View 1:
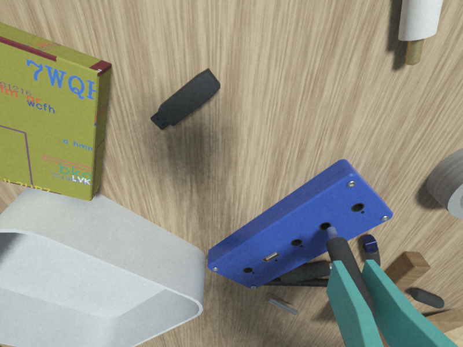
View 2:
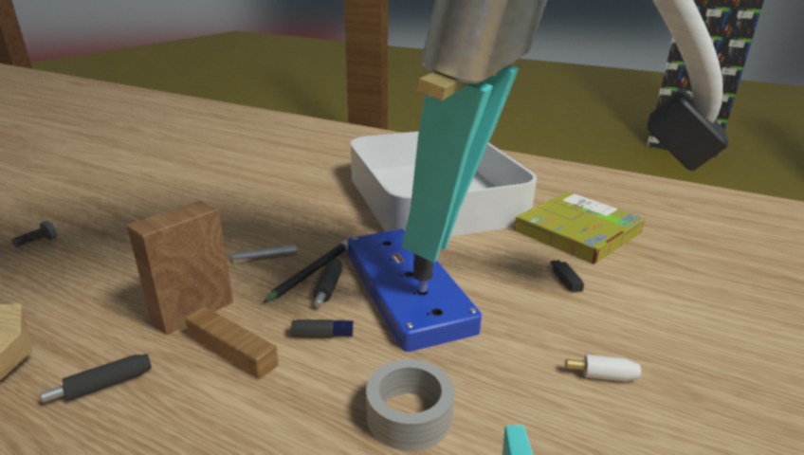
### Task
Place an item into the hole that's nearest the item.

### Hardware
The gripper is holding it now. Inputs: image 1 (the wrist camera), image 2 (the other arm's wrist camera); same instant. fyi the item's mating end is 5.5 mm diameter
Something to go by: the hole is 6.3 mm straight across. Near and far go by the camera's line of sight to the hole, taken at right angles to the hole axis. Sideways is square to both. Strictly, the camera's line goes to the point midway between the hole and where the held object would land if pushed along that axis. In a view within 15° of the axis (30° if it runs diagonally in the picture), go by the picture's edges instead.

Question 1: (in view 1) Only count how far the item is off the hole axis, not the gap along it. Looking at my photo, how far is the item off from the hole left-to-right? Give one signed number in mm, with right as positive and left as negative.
+2.3 mm

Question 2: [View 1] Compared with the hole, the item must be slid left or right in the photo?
Left

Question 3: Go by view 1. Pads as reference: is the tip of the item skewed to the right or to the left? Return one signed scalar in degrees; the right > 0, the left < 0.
2

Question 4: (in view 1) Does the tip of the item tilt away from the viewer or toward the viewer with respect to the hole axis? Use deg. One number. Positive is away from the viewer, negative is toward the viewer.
0

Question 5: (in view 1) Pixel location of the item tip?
[330, 228]

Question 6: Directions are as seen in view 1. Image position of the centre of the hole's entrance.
[325, 226]

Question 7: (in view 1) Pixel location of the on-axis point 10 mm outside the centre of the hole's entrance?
[330, 239]

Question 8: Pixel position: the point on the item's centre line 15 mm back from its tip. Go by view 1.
[338, 249]

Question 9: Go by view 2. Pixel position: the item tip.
[422, 290]

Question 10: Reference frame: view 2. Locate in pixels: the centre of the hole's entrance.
[422, 292]

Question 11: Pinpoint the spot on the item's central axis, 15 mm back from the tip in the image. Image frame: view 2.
[423, 270]

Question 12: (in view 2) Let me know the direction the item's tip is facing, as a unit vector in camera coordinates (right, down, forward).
[-0.01, 0.90, 0.43]

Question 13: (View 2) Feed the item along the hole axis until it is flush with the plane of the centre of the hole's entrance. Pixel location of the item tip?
[422, 294]

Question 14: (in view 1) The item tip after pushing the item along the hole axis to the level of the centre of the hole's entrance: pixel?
[328, 225]
